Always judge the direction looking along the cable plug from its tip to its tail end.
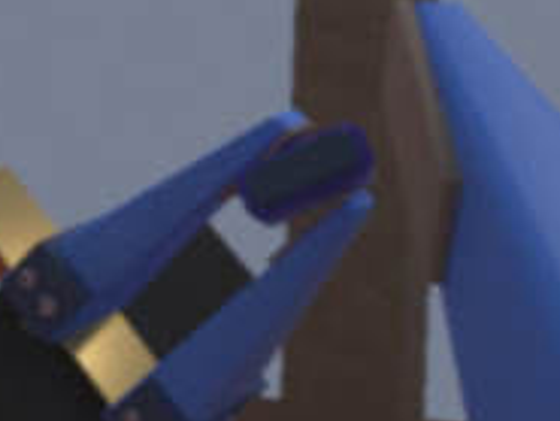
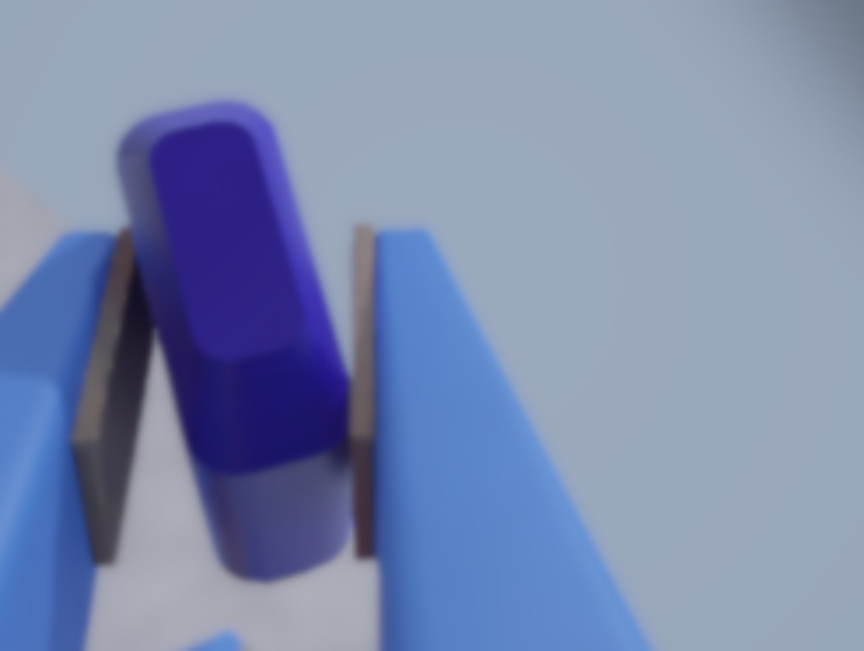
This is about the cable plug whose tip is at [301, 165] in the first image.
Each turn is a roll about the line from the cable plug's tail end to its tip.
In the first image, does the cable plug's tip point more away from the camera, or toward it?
Toward

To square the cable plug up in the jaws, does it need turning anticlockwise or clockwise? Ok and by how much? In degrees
Anticlockwise, 15 deg
